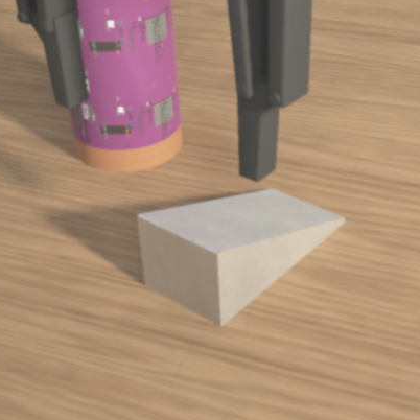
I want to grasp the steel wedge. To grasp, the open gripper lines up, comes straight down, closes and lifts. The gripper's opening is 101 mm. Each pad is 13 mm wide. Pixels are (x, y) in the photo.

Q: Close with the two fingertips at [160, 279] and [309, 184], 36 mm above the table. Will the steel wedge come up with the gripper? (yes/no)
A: no
